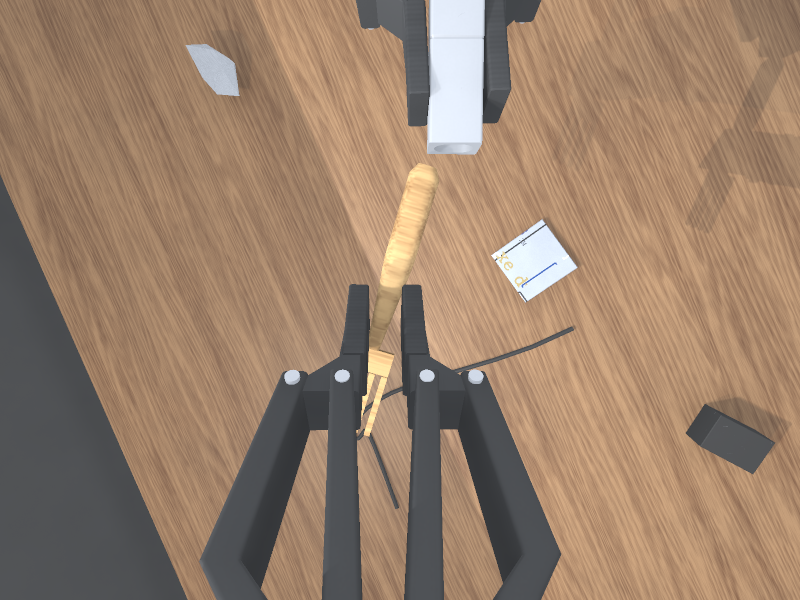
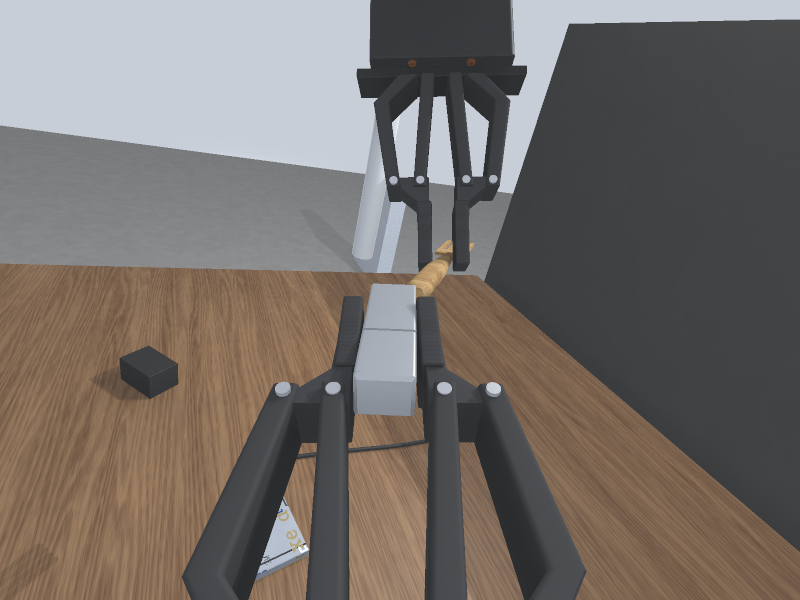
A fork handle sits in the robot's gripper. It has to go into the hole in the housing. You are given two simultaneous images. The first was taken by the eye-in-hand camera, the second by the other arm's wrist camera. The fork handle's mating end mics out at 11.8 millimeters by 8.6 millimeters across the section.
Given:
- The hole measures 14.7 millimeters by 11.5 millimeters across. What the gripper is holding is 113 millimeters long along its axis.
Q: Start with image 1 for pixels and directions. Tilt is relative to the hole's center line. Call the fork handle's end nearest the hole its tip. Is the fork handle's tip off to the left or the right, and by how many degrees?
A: The right, 17°
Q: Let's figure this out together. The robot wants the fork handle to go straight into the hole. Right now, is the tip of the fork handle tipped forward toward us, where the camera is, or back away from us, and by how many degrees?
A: Forward toward us, 7 degrees.
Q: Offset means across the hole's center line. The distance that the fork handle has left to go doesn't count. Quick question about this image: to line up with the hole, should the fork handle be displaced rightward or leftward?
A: It should be displaced rightward.
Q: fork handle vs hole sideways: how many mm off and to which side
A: 9.6 mm, left
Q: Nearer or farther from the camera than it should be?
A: nearer
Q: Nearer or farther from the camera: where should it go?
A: farther
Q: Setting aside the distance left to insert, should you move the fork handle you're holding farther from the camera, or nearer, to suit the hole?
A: Farther
